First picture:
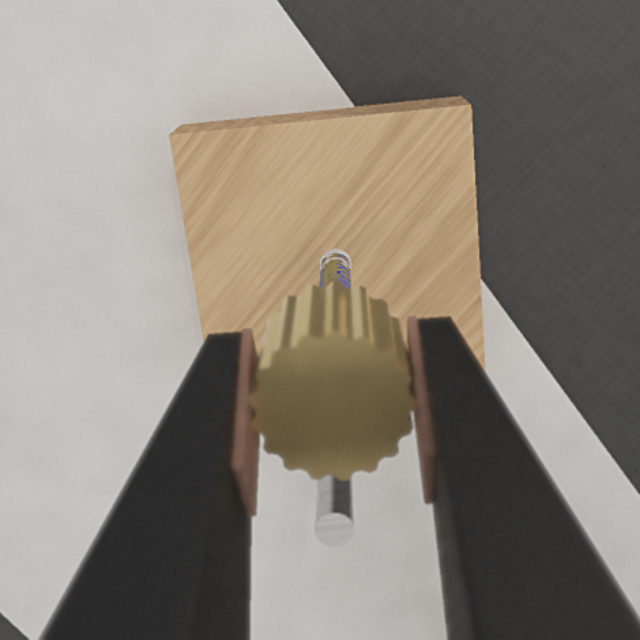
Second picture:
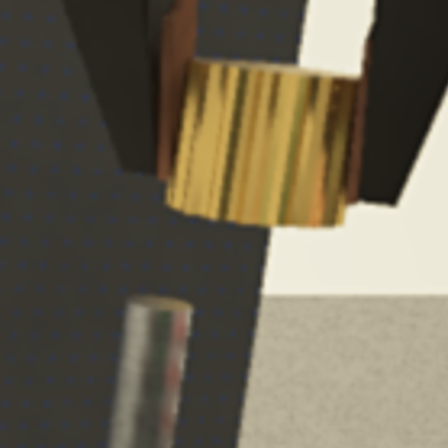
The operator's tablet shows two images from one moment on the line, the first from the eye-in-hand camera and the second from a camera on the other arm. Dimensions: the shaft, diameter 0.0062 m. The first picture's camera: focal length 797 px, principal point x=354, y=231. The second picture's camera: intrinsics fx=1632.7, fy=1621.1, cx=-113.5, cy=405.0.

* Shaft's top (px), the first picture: x=334, y=530
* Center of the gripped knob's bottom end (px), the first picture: x=333, y=348
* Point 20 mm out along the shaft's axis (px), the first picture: x=334, y=629
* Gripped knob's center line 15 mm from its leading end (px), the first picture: x=332, y=403
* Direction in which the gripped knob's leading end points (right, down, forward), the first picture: [-0.02, -0.29, 0.96]
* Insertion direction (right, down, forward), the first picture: [-0.02, -0.29, 0.96]
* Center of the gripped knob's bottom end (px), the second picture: x=254, y=213
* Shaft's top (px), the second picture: x=159, y=303
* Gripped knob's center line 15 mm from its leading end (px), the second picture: x=275, y=78
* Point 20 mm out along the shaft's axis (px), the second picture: x=189, y=92
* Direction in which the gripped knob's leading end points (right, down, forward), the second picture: [-0.09, 0.96, 0.27]
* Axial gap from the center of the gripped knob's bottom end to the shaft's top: 0.54 cm
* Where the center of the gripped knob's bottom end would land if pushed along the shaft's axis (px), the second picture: x=247, y=260
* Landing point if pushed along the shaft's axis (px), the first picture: x=333, y=332
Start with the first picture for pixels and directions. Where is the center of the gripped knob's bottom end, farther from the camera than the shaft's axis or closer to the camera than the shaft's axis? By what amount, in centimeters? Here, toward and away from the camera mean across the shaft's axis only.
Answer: Closer, 3.34 cm
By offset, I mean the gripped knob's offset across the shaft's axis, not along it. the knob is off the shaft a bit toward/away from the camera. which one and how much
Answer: toward, 33.4 mm
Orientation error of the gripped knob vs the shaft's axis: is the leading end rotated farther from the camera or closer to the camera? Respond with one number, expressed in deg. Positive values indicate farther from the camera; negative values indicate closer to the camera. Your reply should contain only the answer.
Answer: 0
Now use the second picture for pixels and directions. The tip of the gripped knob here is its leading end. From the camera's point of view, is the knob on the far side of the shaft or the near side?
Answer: The far side
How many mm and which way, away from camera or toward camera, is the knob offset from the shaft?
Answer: 32.4 mm away from the camera.
